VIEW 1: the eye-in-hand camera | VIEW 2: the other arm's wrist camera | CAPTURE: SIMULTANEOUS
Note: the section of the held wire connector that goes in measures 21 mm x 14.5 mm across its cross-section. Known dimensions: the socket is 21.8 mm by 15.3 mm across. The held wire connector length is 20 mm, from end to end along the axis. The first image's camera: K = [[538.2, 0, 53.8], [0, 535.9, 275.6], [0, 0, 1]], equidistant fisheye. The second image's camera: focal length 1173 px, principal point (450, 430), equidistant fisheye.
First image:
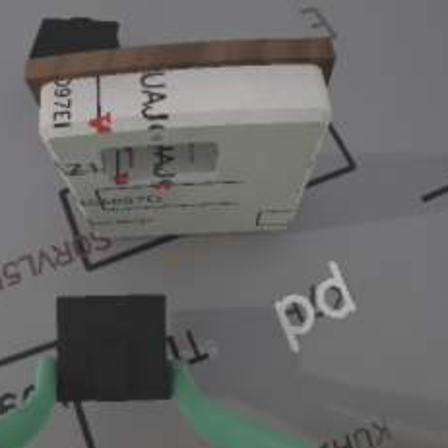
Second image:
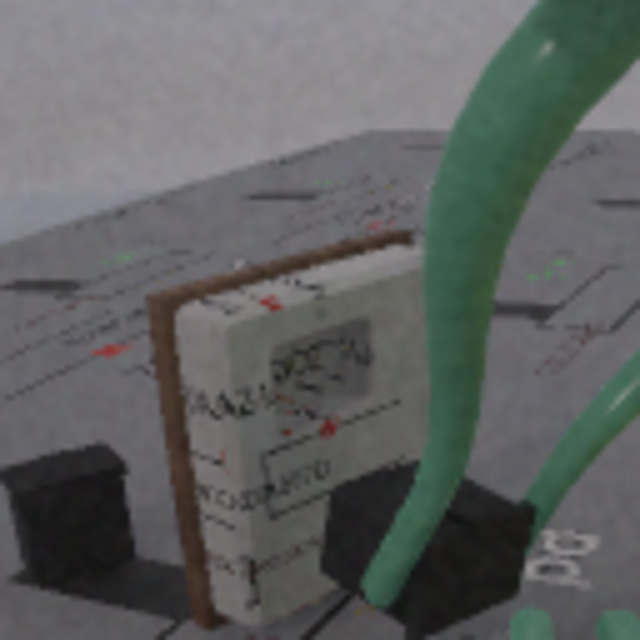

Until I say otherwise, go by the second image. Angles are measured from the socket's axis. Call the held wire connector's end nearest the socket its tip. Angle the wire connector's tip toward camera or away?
away
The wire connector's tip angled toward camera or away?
toward
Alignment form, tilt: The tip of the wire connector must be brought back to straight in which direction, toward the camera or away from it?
The tip must be brought back 5° away from the camera.
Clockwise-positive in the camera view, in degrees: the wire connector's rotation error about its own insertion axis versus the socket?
7°
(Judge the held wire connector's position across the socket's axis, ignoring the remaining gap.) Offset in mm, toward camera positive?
3 mm
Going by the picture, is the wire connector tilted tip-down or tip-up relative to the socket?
tip-up
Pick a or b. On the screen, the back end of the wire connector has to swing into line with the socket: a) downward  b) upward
b
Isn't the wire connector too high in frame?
No
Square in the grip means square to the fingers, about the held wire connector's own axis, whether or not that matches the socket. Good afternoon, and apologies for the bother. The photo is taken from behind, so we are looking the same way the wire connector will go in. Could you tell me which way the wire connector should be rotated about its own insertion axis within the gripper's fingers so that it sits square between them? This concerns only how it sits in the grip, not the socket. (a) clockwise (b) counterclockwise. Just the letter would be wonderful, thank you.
a
